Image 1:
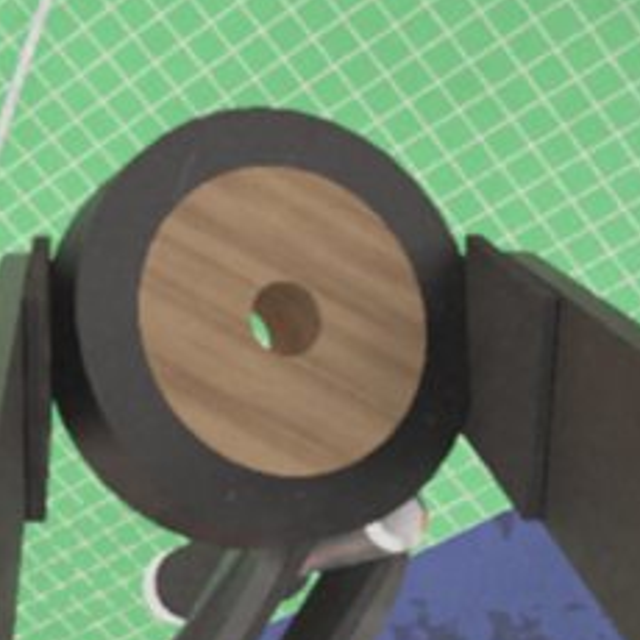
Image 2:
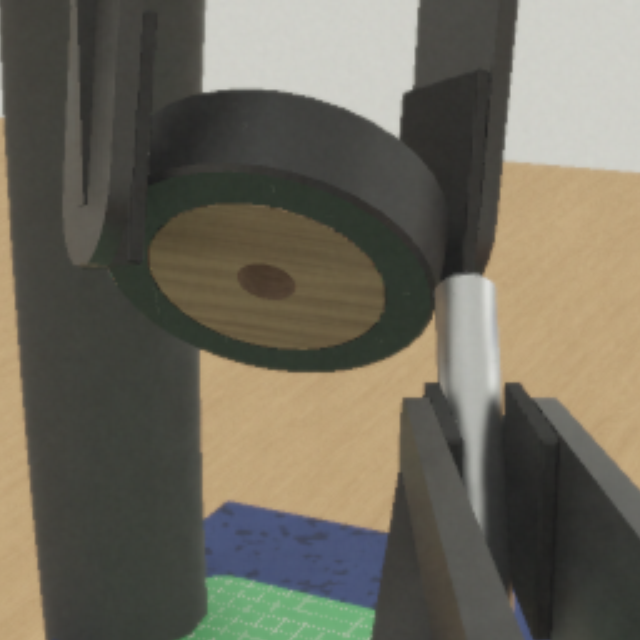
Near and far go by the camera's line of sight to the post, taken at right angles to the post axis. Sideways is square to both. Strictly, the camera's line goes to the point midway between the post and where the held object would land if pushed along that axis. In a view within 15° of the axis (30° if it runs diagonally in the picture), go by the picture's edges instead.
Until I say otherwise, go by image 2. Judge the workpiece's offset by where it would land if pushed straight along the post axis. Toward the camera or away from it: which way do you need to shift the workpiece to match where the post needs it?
Toward
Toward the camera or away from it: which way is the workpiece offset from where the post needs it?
Away
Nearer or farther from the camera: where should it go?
nearer
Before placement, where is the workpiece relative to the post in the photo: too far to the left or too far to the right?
It's too far to the left.
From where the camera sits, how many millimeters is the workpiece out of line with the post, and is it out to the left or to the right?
27.9 mm, to the left
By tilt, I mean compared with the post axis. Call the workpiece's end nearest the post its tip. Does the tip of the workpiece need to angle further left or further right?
Further right
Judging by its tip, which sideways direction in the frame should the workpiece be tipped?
Right
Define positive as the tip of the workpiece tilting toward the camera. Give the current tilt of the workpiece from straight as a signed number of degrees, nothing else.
4
